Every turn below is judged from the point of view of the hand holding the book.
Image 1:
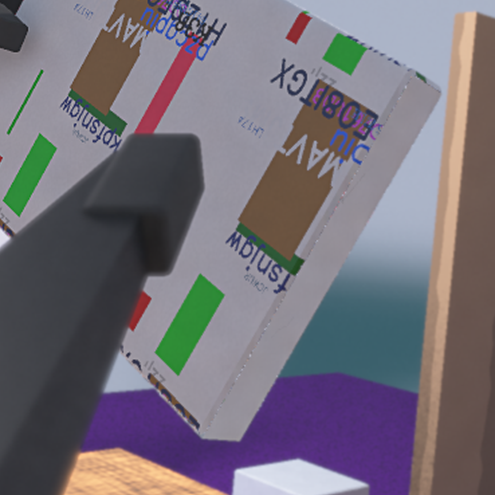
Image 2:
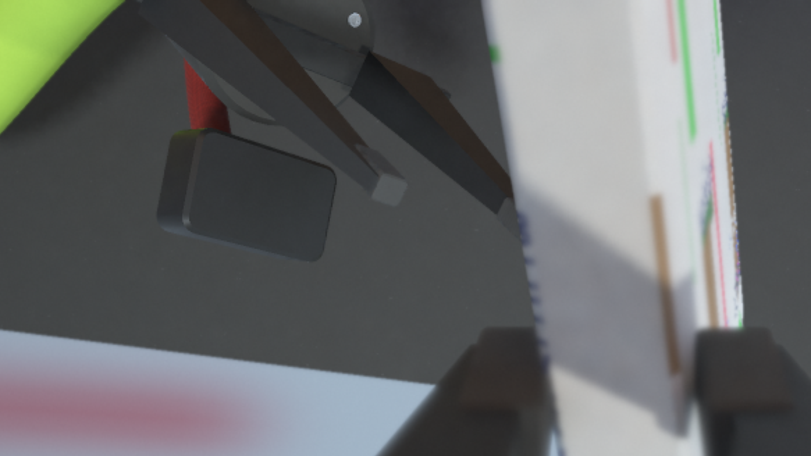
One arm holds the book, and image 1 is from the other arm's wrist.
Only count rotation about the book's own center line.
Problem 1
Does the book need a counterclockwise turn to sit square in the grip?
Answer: no
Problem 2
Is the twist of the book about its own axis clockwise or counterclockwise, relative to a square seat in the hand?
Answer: counterclockwise
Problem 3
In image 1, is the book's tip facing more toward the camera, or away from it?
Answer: toward
